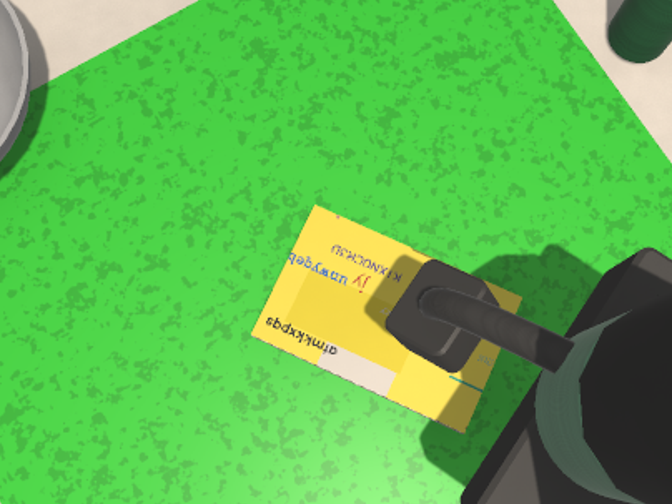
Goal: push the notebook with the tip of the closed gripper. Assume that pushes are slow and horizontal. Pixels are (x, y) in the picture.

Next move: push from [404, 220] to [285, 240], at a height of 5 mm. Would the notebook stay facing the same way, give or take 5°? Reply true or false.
false
